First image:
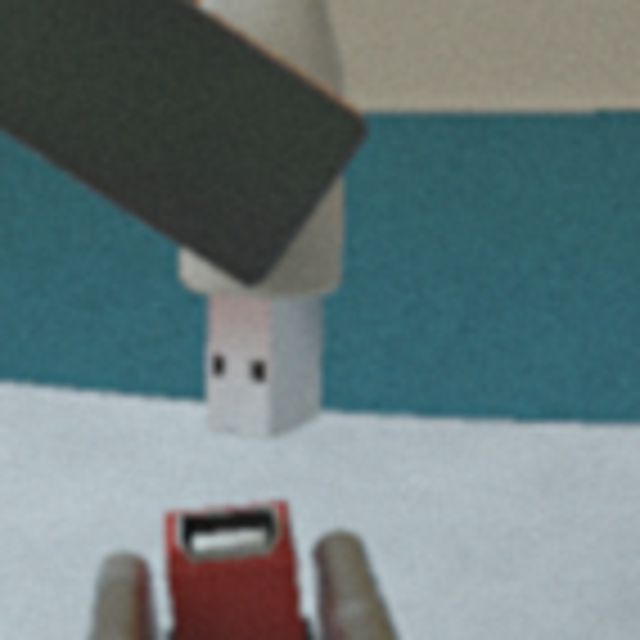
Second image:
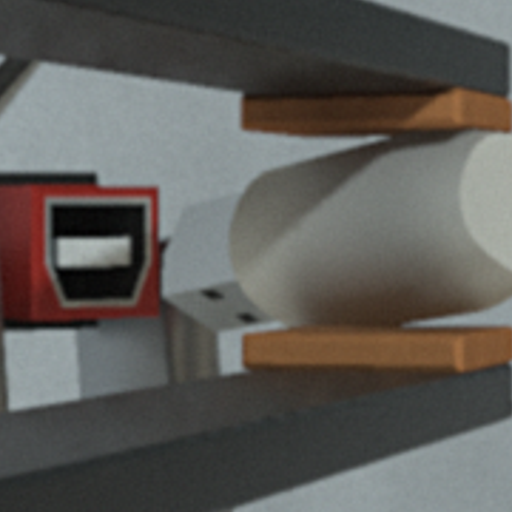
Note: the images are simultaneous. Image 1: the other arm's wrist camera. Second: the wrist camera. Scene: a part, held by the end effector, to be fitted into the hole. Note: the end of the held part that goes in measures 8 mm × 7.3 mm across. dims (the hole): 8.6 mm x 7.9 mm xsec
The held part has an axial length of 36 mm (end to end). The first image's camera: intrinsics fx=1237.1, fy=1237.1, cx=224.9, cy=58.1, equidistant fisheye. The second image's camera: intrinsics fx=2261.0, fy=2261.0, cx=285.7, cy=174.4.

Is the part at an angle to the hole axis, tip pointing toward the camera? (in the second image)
yes
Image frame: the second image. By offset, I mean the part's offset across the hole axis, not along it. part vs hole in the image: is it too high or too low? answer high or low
low
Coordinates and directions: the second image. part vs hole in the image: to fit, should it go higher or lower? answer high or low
high
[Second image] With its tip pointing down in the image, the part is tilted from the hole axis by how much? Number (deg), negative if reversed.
8
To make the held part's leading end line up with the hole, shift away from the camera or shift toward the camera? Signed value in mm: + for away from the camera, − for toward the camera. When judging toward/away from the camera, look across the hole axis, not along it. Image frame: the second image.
-3
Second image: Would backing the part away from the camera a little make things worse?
Yes
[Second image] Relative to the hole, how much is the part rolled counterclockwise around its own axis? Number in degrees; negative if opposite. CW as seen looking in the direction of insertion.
-31
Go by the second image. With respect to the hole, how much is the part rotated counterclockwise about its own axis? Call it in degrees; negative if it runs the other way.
-31
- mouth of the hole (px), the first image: (228, 532)
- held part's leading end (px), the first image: (258, 423)
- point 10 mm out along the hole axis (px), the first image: (218, 433)
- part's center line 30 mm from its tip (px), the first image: (263, 66)
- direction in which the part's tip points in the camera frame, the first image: [-0.01, 1.00, 0.01]
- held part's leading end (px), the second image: (204, 274)
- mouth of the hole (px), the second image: (98, 252)
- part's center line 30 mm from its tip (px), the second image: (459, 218)
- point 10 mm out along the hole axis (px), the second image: (156, 252)
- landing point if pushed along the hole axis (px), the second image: (136, 272)
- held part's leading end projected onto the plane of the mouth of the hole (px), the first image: (268, 538)
